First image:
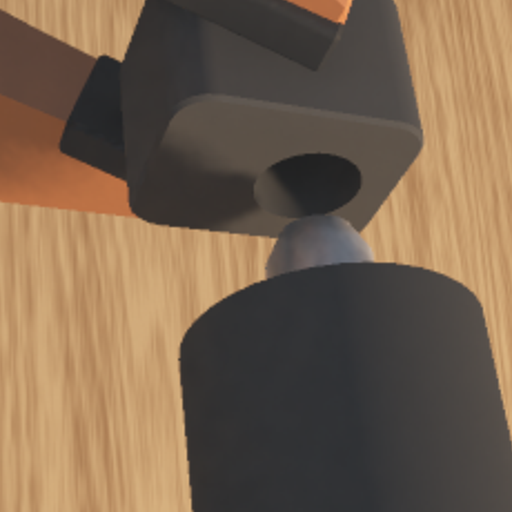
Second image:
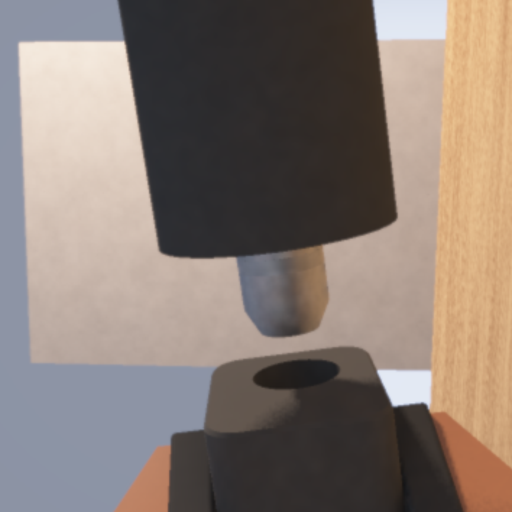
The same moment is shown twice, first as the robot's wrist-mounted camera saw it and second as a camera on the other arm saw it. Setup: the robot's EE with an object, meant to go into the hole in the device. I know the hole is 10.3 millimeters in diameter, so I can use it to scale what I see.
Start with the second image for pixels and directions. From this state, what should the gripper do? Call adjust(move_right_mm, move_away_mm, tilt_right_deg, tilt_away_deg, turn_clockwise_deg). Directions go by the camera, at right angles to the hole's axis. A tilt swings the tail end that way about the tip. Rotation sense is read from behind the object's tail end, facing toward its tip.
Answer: adjust(0.0, 0.0, 0, 0, 0)
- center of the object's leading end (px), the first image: (315, 235)
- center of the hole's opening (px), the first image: (307, 186)
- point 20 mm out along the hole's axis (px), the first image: (336, 376)
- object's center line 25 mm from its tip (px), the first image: (353, 489)
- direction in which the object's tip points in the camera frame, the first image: [-0.11, -0.89, 0.45]
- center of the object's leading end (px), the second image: (289, 328)
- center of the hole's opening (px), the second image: (296, 373)
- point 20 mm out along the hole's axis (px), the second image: (272, 204)
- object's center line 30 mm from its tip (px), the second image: (253, 63)
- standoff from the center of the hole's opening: 5.5 mm
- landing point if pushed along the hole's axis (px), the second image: (296, 373)
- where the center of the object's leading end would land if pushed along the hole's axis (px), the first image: (307, 186)
